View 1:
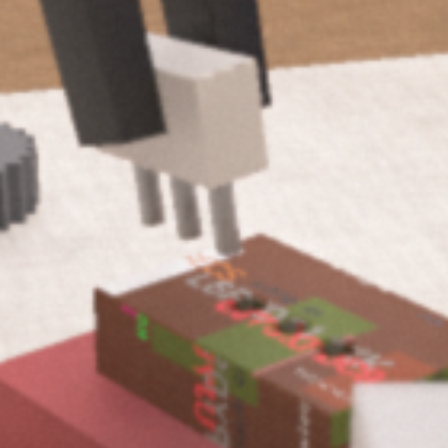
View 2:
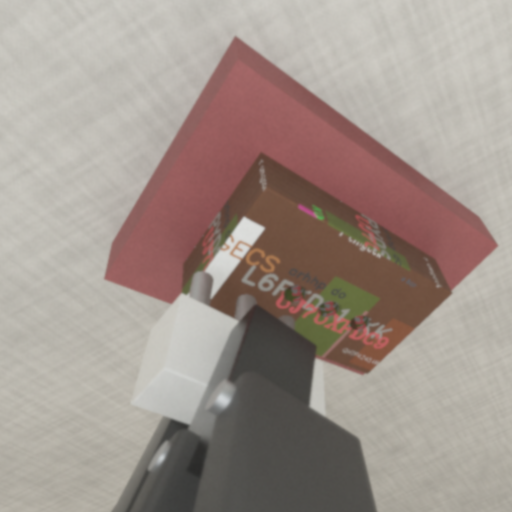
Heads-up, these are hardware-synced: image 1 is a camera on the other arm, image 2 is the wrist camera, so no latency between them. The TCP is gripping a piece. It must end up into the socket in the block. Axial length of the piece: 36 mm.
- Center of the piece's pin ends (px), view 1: [190, 236]
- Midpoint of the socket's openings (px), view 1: [291, 324]
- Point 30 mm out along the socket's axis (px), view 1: [292, 167]
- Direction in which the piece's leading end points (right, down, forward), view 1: [0.14, 0.91, 0.38]
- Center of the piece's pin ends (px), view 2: [246, 301]
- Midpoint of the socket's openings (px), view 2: [329, 310]
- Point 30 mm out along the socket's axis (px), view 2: [348, 391]
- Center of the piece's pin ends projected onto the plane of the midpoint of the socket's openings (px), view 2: [244, 278]
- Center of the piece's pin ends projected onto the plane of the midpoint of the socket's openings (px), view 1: [191, 280]
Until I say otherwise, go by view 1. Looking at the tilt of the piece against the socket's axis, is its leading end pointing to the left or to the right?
Right
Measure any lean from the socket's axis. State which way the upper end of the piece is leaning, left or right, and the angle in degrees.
Left, 6.6 degrees
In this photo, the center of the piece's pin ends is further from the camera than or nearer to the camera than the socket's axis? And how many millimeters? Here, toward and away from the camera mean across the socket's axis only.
19.7 mm further
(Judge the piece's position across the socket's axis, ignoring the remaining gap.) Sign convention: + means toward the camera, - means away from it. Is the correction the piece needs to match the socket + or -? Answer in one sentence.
The correction is +.
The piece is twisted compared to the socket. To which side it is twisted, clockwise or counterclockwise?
Clockwise
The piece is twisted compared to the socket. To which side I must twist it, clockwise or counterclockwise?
Counterclockwise
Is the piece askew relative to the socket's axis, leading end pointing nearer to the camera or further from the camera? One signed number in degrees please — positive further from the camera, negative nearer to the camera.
-1.3
